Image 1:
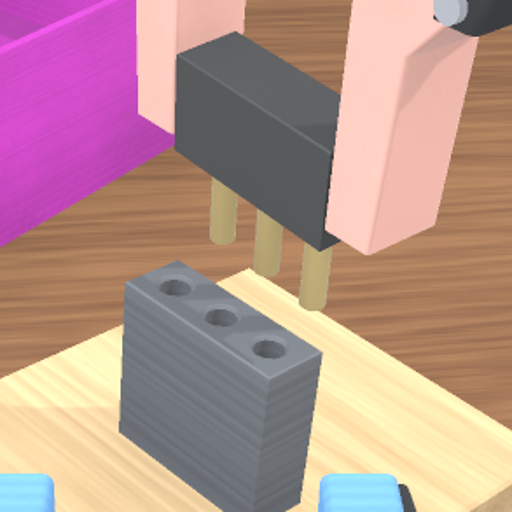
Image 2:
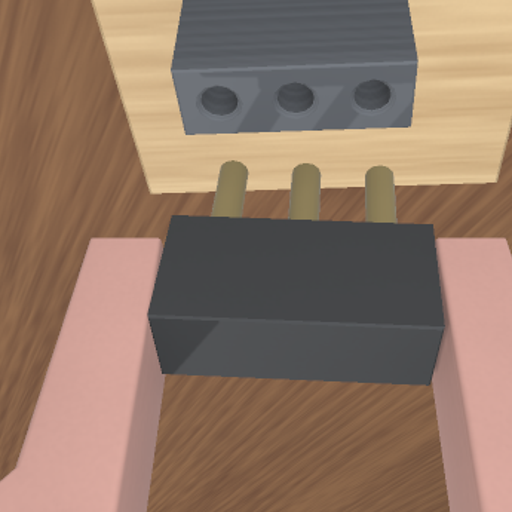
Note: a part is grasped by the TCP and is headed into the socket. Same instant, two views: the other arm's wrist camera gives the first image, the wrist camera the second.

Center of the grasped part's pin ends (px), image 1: (266, 269)
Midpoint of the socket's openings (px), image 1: (221, 314)
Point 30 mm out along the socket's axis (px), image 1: (236, 159)
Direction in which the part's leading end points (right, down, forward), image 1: [-0.02, 0.69, 0.72]
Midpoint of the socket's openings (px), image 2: (295, 101)
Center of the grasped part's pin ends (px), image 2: (306, 174)
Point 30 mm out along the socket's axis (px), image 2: (295, 252)
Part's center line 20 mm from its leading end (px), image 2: (300, 263)
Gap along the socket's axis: 4.4 mm
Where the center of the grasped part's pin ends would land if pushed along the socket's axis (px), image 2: (306, 155)
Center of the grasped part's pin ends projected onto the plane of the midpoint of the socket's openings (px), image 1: (263, 290)
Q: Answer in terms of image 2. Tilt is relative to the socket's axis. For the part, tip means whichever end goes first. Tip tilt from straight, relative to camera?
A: 5° away from the camera.
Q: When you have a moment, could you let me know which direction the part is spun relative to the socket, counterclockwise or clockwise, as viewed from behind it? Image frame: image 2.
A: Clockwise
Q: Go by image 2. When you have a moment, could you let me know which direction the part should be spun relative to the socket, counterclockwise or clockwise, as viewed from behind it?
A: Counterclockwise
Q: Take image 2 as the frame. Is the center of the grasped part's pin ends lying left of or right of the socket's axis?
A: Right
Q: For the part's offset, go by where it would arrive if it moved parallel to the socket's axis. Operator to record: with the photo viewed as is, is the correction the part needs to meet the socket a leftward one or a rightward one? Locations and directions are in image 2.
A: Leftward
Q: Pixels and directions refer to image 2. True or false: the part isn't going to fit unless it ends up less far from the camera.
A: True
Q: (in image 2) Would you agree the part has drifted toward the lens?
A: No
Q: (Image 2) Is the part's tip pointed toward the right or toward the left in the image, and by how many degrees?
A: Toward the right, 3°
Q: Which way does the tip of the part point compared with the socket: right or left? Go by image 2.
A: Right
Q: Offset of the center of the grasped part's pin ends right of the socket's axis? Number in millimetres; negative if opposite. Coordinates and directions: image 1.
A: 7.0
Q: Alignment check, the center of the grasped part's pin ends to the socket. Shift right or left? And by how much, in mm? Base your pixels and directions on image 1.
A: 7.0 mm left
